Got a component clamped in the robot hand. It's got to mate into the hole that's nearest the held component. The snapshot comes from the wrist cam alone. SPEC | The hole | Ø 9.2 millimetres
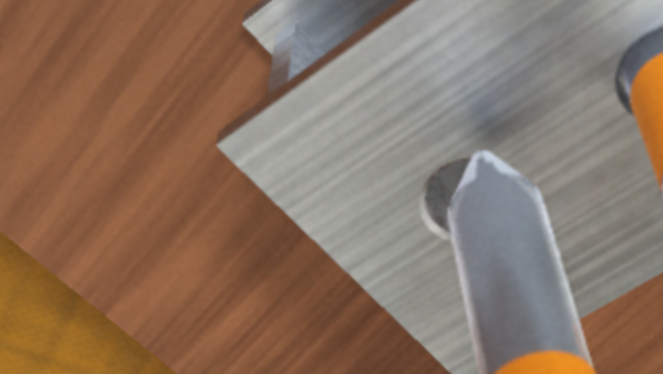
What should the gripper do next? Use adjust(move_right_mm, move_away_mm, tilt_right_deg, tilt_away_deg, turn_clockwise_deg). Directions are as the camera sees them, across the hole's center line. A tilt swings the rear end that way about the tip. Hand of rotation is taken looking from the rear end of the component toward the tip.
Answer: adjust(-1.6, 6.6, -4, -5, 0)
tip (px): (482, 160)
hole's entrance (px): (471, 202)
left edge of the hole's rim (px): (425, 208)
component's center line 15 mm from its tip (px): (508, 265)
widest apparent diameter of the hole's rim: 92 px
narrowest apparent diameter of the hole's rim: 75 px
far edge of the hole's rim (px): (476, 239)
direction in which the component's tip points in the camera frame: [-0.12, -0.66, 0.74]
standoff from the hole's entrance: 3 mm
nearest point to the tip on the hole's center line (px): (473, 218)
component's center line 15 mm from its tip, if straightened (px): (495, 255)
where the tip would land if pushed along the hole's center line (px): (480, 144)
